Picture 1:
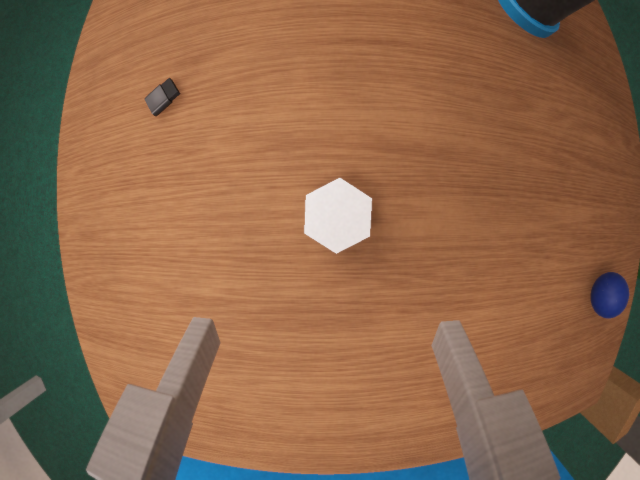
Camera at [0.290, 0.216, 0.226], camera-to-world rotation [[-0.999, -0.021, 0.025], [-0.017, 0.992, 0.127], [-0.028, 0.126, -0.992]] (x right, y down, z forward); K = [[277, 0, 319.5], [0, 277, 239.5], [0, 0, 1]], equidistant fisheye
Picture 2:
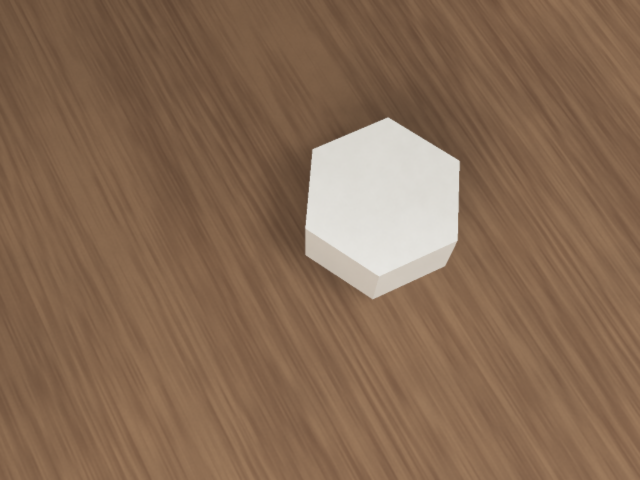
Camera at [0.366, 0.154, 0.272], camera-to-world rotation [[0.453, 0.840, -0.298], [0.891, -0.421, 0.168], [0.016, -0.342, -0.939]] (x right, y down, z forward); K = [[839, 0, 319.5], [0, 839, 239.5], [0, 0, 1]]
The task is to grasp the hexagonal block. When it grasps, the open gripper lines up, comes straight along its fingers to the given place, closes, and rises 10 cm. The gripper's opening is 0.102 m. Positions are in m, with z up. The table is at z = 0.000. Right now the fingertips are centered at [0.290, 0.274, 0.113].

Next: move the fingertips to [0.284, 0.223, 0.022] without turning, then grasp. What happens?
It's held firmly, and lifts cleanly.

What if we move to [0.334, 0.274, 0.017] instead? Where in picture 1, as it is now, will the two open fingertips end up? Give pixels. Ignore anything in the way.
[212, 275] and [336, 279]

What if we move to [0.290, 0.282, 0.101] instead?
[227, 335] and [424, 338]
